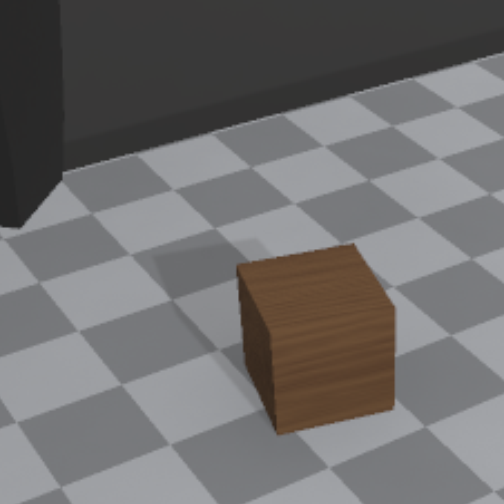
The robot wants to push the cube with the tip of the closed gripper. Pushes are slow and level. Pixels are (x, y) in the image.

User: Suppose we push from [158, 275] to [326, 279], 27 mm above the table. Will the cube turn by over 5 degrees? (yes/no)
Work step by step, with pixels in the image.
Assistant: In the image, it goes mostly right.
The center of mass is at [316, 338]. Projected to the push's height, it's at [314, 303].
The push's line passes above the center of mass.
Pushing right, above the center of mass, turns it clockwise.
Answer: yes
